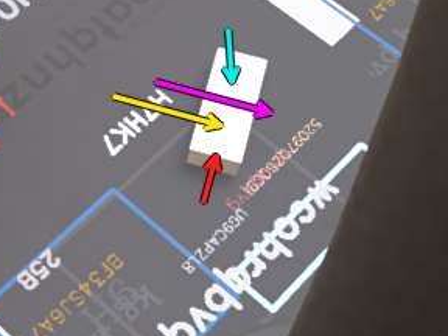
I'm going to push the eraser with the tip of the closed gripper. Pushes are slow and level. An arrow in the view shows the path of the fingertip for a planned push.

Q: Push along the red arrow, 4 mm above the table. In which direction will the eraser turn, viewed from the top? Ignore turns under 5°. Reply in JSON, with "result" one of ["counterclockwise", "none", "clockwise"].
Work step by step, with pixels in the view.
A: The push goes from [203, 201] to [215, 156].
In the view, it goes mostly up.
The center of mass is at [227, 110].
The push's line passes through the center of mass.
Pushing up, through the center of mass, slides it with almost no turn.
Answer: {"result": "none"}
